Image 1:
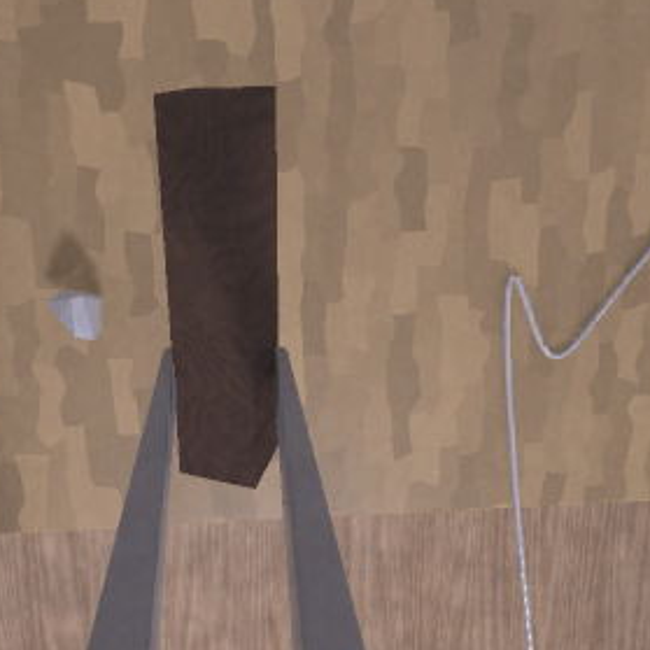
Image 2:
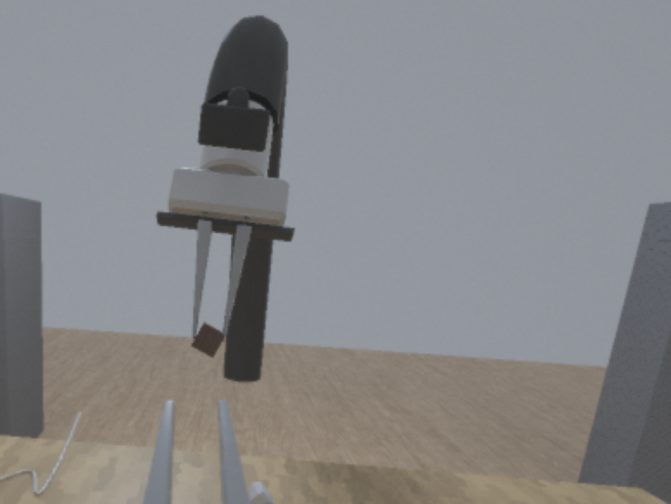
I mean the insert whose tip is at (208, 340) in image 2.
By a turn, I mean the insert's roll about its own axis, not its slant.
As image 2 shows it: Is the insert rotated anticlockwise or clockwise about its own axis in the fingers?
clockwise
